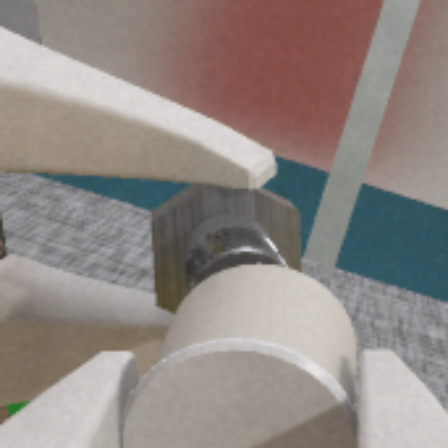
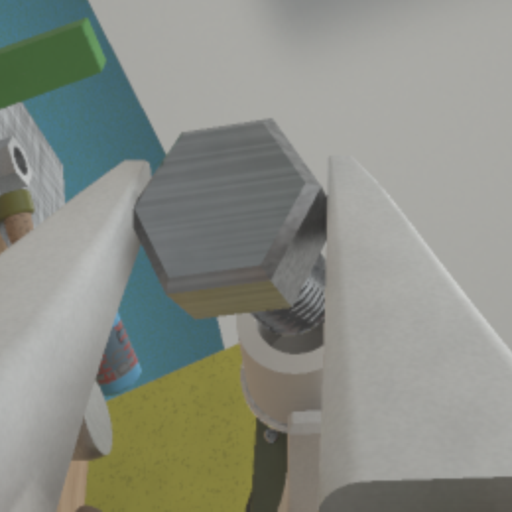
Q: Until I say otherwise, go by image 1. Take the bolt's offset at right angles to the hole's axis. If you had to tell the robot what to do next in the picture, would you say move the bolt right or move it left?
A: I'd say move it right.
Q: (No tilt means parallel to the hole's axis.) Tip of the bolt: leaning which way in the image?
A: Right
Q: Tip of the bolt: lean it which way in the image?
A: Left
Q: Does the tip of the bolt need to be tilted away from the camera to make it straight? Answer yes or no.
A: yes
